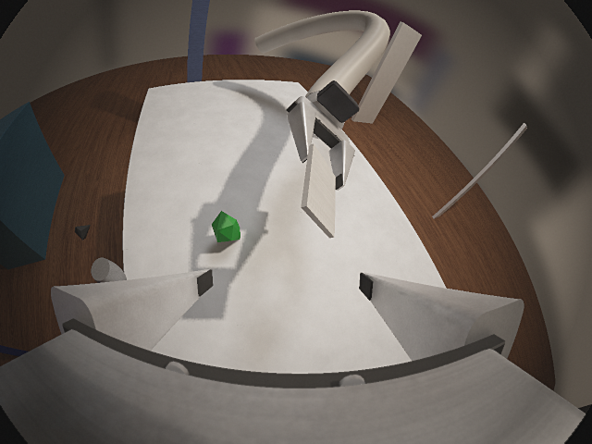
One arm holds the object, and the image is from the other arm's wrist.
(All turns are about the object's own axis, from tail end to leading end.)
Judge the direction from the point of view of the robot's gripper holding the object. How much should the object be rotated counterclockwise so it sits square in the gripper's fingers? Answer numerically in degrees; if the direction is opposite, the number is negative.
-17.3
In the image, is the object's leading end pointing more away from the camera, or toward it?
Toward
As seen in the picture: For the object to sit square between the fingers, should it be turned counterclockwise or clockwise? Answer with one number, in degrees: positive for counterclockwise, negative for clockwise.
17.3
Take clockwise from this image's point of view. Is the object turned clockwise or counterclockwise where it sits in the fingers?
Clockwise
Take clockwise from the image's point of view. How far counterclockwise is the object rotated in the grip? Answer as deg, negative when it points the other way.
-17.3
